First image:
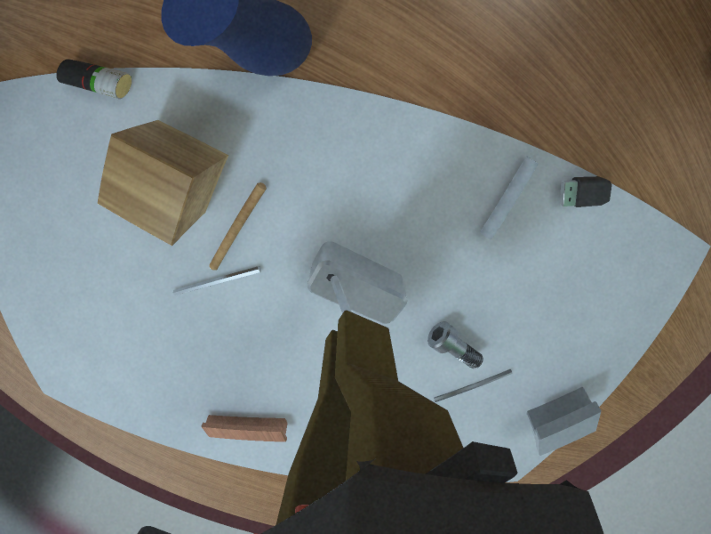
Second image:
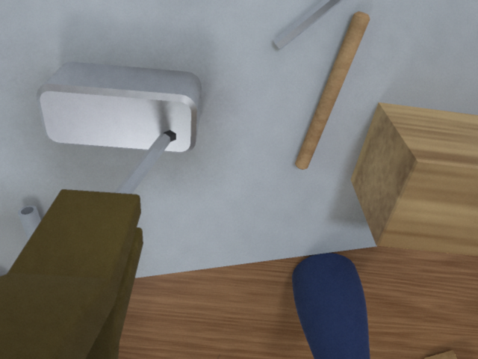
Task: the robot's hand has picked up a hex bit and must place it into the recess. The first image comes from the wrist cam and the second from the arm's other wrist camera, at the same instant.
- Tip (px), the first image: (334, 278)
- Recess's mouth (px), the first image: (331, 277)
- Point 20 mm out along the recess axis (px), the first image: (328, 302)
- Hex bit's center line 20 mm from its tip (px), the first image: (344, 304)
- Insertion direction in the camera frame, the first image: [0.00, -0.51, 0.86]
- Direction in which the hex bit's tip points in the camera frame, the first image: [-0.26, -0.54, 0.80]
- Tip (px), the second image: (165, 138)
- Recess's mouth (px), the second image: (169, 136)
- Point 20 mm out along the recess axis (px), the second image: (160, 169)
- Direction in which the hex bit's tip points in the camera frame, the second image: [0.27, -0.61, 0.75]
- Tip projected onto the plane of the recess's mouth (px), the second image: (165, 137)
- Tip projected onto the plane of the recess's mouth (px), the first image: (334, 277)

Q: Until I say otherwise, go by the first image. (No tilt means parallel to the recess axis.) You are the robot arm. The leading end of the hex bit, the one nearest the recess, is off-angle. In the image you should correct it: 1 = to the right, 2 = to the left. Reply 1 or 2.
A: 1

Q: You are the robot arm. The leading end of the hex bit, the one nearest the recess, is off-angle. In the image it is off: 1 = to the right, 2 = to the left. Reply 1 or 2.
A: 2

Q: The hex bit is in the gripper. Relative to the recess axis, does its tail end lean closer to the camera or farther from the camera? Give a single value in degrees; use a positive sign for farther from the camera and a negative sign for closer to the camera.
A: 1

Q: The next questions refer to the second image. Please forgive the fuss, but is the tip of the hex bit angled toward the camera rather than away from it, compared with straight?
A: Yes
